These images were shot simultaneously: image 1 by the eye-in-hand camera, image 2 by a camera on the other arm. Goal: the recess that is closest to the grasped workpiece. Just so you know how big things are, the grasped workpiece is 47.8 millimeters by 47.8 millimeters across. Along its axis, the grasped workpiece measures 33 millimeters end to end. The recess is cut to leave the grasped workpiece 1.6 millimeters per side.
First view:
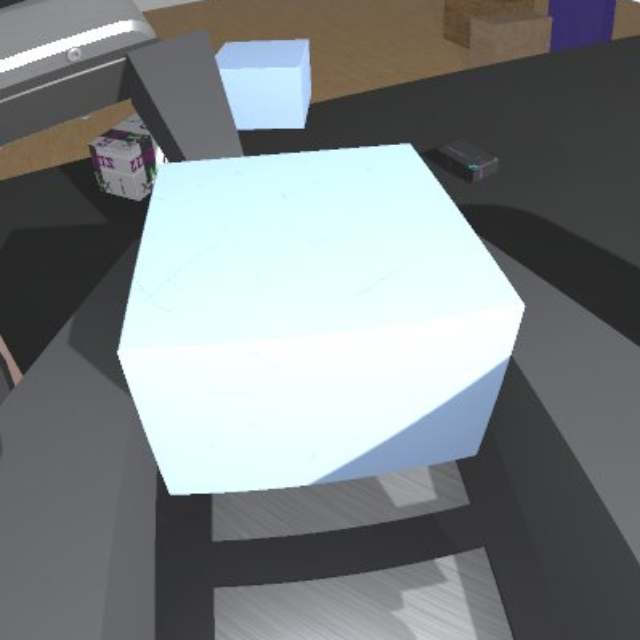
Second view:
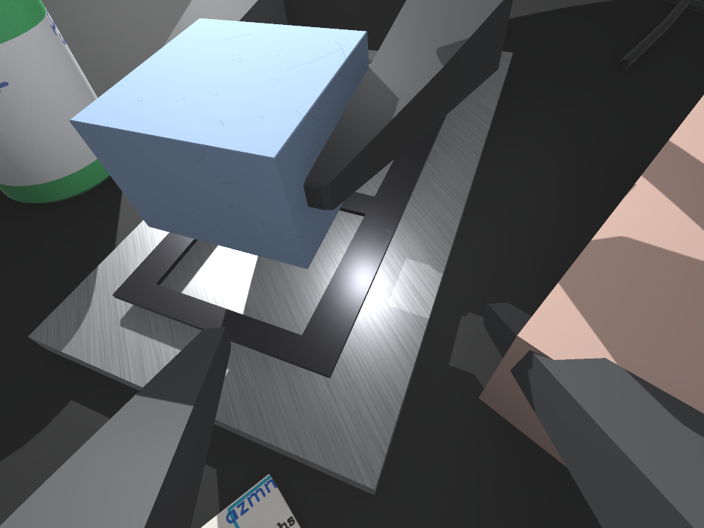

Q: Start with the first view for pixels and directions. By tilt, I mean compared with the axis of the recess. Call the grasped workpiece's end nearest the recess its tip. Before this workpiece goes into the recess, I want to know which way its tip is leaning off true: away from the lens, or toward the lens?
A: Toward the lens

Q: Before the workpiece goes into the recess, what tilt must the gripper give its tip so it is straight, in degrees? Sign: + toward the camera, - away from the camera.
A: -3°

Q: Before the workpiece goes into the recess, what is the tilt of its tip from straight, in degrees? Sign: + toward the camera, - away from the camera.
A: +3°

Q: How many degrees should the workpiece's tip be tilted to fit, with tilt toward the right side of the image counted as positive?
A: 2°

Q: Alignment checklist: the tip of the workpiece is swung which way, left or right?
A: left

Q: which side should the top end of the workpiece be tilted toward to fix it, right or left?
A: left

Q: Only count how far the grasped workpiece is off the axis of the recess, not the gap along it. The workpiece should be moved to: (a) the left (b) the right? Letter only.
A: b

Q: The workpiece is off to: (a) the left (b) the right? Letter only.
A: a

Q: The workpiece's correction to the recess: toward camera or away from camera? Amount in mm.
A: Away from camera, 4.1 mm.

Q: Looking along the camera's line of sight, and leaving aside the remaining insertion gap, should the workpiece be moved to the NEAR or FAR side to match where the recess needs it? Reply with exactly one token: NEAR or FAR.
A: FAR
